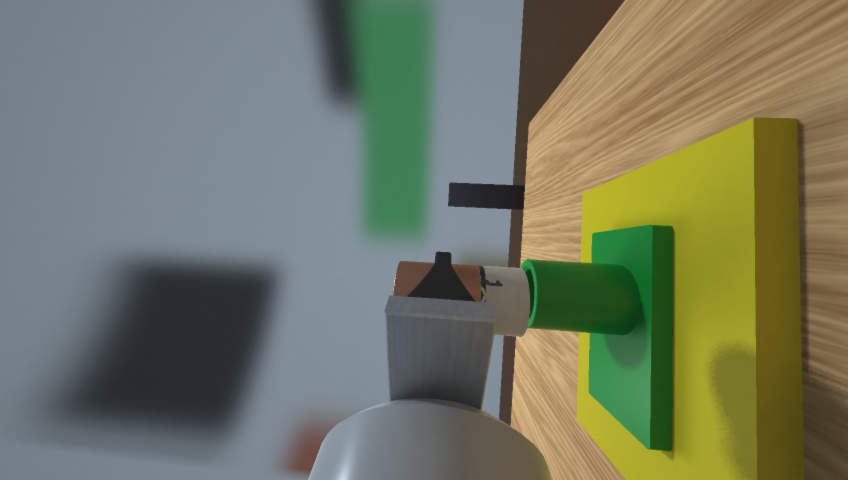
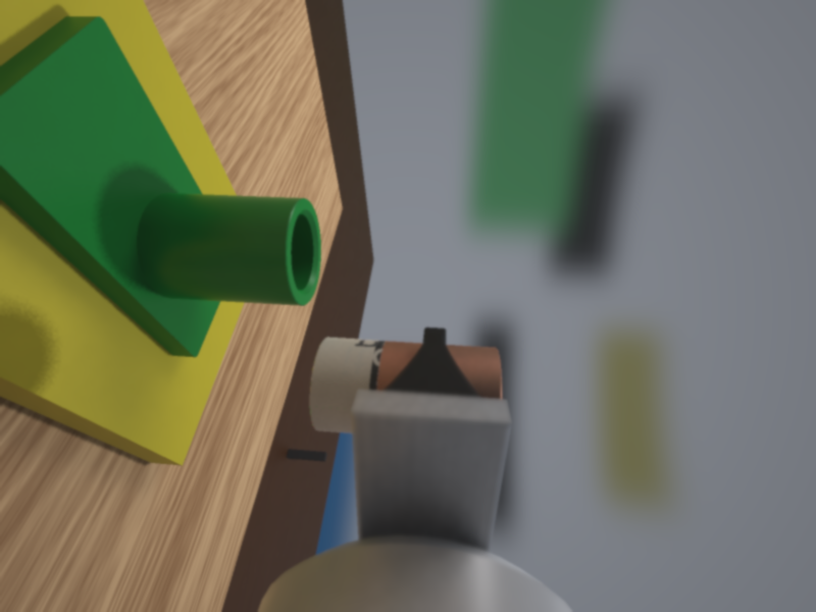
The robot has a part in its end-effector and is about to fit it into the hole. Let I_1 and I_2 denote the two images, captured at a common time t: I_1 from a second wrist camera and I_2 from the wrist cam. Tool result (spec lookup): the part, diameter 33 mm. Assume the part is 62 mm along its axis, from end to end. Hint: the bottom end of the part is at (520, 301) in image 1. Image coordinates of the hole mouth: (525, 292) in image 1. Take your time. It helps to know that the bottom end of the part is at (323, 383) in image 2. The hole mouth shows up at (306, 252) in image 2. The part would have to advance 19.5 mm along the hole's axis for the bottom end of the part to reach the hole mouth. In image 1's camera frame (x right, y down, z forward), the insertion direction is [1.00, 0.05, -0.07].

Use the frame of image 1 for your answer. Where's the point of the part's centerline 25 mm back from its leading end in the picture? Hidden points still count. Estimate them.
(469, 298)
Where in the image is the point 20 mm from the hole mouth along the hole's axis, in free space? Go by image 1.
(496, 290)
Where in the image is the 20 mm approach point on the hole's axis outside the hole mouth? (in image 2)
(350, 254)
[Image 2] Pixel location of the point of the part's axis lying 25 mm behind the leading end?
(392, 387)
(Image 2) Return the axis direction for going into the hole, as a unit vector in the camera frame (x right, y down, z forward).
[-1.00, -0.05, 0.07]
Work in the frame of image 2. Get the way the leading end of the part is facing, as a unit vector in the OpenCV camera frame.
[-1.00, -0.05, 0.07]
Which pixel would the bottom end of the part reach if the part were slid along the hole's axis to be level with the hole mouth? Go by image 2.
(270, 379)
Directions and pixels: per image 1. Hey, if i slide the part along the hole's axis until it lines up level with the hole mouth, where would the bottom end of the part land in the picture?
(561, 304)
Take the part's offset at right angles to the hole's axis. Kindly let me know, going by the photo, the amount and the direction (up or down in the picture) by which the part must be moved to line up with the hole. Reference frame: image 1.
Up, 5.2 mm
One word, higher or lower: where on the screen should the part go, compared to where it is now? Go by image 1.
higher
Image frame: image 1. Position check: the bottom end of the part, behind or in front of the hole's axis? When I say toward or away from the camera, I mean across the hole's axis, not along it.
In front
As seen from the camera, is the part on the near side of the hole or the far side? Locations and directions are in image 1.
near
